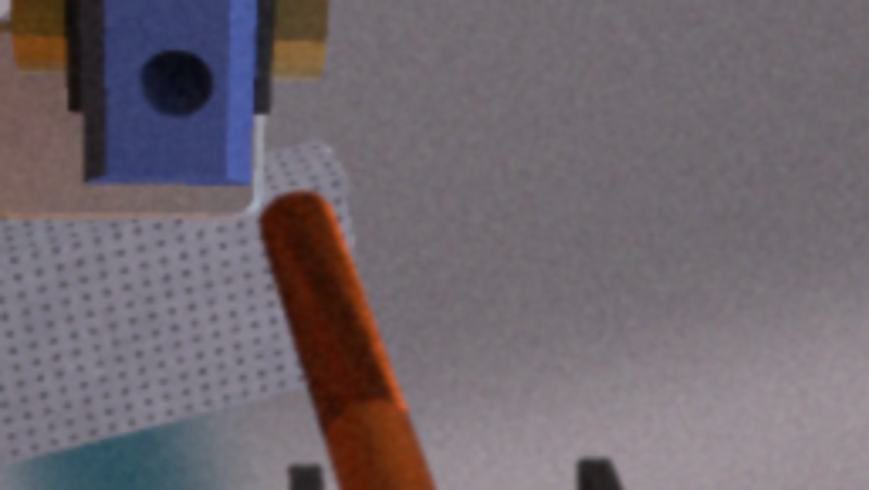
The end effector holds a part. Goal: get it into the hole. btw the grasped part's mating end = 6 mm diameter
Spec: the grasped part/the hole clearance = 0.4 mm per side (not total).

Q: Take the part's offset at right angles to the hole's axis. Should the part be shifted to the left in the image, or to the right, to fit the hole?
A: It should be shifted to the left.
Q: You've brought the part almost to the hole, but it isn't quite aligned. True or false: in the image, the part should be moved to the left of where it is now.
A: True
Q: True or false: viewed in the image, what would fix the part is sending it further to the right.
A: False
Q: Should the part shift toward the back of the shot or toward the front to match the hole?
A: Toward the front
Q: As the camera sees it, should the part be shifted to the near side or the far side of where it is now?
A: the near side
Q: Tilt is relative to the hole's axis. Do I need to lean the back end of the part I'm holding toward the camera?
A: Yes.
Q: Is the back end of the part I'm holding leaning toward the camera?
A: No.
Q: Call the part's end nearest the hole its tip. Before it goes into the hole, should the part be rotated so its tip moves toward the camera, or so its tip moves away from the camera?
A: It should be rotated so its tip moves away from the camera.
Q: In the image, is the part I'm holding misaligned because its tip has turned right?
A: No
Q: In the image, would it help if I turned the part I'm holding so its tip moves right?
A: Yes
